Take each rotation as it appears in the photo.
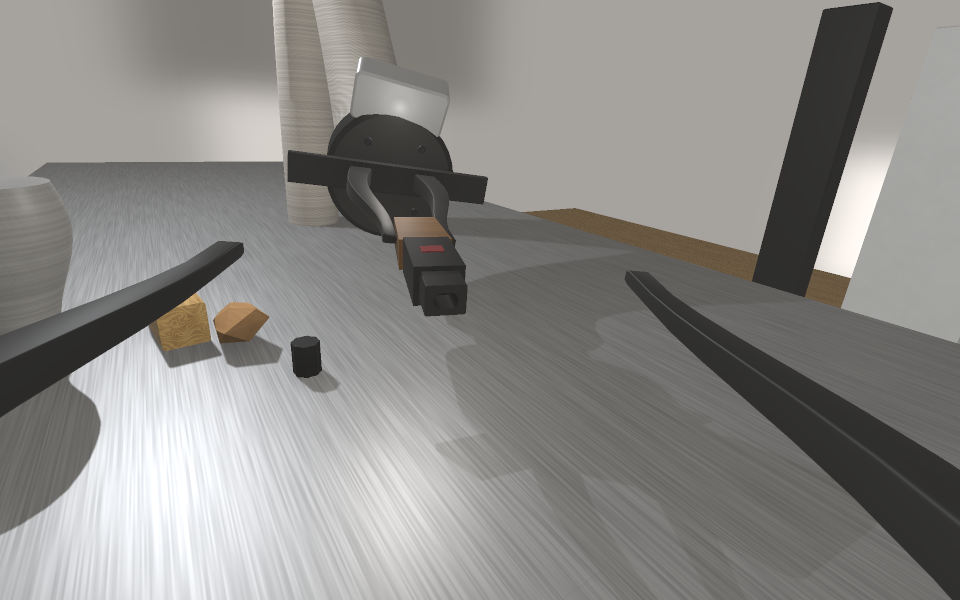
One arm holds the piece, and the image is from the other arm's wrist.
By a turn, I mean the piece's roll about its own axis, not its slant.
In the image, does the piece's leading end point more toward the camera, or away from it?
Toward

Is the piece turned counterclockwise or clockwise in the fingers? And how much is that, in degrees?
Counterclockwise, 6.2°
